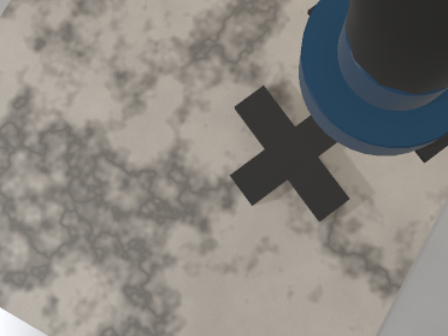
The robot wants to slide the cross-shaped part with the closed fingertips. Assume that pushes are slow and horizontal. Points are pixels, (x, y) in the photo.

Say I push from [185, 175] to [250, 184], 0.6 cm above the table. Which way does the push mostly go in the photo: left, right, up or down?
right

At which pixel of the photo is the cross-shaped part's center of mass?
[291, 153]

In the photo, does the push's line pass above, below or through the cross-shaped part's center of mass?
Below it

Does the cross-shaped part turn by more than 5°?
Yes.
